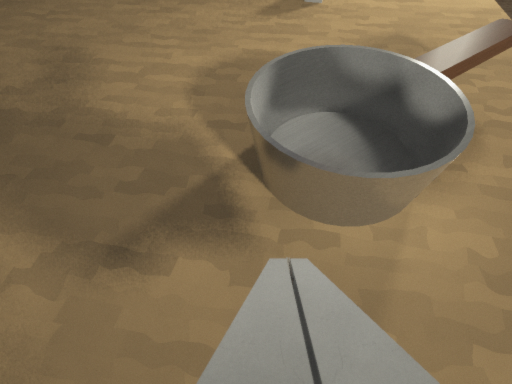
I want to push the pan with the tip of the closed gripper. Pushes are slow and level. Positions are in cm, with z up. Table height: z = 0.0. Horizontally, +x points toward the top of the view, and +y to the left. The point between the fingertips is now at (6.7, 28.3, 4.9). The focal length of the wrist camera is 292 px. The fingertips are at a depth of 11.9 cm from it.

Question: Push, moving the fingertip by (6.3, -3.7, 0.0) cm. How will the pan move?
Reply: It slides along with almost no turn.

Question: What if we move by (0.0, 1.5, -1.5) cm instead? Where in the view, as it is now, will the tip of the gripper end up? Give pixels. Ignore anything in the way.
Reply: (252, 277)

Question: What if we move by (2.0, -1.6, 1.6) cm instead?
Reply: (327, 199)

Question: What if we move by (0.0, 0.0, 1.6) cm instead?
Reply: (290, 243)

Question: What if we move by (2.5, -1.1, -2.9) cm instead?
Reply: (302, 242)

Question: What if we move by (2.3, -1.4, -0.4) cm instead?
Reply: (313, 219)
